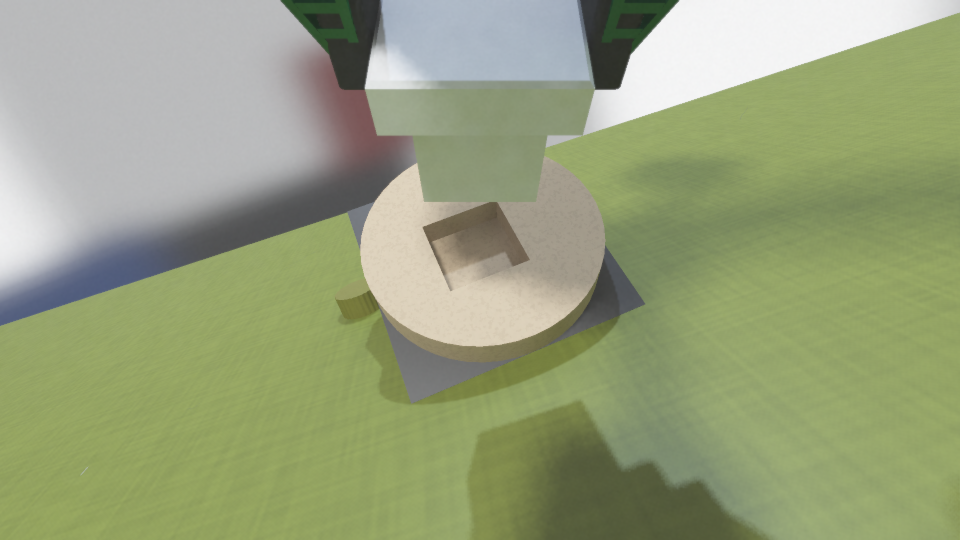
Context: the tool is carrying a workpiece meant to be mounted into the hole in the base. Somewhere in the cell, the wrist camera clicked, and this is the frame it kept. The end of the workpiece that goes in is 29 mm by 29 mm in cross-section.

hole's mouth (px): (474, 242)
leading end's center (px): (480, 159)
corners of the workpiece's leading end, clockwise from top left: (429, 120), (530, 120), (536, 202), (423, 202)
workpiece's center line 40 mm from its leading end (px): (480, 21)
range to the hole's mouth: 17.1 cm
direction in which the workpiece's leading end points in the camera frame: [0.00, 0.48, 0.88]
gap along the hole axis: 46.2 mm
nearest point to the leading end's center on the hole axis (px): (461, 148)
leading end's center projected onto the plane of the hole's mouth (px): (489, 252)
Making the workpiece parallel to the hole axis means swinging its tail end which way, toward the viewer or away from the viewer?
away
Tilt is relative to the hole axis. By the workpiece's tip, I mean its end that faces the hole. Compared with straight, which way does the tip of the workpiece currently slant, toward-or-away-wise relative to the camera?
Away from the camera
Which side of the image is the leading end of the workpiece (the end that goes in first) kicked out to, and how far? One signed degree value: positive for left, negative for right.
3.7°
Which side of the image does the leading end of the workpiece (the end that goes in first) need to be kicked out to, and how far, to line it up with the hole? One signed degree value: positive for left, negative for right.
-3.7°
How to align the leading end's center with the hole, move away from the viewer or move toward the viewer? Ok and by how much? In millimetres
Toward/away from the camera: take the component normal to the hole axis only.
away, 4.7 mm
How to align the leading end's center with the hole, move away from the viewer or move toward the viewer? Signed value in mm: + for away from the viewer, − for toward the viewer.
4.7
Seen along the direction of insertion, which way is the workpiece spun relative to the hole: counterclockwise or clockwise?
It's spun clockwise.
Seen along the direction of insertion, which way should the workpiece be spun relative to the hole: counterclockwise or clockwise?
It should be spun counterclockwise.
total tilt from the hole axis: 4.8 deg
